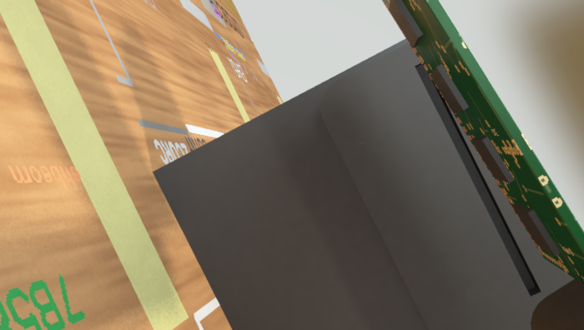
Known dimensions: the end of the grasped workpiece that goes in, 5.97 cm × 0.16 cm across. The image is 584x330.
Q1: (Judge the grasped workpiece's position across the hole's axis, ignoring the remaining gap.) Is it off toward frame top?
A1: Yes
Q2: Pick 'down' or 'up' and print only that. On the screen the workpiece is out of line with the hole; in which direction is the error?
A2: up
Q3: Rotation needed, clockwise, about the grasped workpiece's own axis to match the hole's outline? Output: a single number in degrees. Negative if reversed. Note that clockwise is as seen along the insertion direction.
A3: 5
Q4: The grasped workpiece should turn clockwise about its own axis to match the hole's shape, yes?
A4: yes
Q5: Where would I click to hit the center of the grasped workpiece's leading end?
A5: (466, 126)
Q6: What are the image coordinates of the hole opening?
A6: (477, 179)
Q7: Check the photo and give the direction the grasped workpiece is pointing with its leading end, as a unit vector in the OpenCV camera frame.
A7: [0.15, -0.08, 0.99]
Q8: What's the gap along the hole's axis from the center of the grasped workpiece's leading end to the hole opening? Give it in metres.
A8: Hard to tell when looking along the axis: about 0.0190 to 0.0370 m. A side view would help.
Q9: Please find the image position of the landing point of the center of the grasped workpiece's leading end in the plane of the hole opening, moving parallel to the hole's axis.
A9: (450, 128)
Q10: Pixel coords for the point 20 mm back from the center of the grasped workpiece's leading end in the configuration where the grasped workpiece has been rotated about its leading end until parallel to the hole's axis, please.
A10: (481, 123)
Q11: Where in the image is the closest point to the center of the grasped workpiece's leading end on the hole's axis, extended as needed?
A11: (499, 186)
